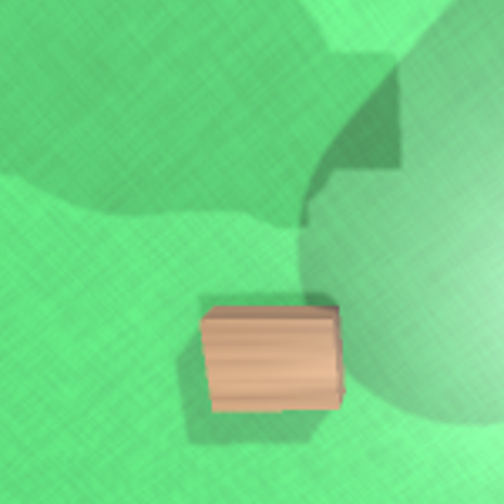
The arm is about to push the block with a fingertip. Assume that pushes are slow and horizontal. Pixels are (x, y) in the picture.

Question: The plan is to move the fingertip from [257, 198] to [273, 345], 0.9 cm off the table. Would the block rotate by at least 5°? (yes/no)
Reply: no
